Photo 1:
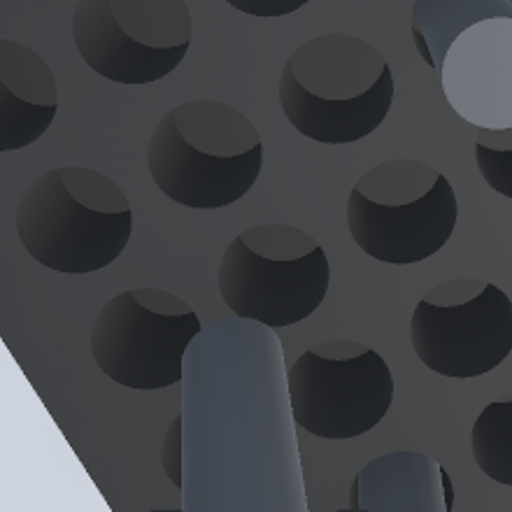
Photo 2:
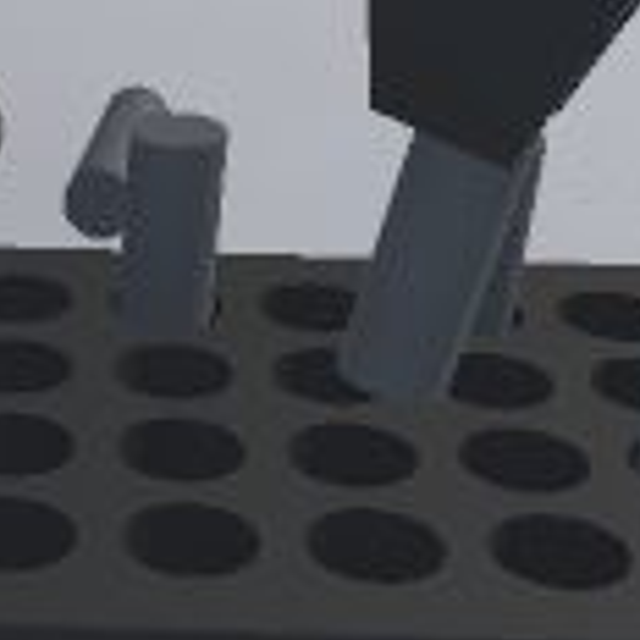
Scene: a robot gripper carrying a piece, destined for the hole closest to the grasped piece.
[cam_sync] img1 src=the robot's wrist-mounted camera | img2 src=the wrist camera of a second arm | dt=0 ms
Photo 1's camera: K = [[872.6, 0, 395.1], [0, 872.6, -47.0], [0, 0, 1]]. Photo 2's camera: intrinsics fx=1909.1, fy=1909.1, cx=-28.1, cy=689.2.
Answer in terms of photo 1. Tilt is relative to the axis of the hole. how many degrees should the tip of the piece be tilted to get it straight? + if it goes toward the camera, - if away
-6°

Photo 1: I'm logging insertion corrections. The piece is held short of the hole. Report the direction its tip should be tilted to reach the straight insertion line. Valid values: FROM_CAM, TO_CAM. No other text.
FROM_CAM

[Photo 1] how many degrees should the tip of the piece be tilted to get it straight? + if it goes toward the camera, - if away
-6°

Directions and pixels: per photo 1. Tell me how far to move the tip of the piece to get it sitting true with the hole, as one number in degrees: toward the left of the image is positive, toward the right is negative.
-11°

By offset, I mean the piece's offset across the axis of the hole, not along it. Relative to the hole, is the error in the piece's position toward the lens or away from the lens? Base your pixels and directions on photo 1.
Away from the lens

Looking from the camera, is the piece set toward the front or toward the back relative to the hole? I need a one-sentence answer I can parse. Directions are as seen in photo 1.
It is set toward the back.

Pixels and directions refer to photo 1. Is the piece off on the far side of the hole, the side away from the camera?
Yes

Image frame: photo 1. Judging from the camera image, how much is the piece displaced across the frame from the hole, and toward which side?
3.3 mm toward the left

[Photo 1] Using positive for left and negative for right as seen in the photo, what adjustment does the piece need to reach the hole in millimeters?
-3.3 mm
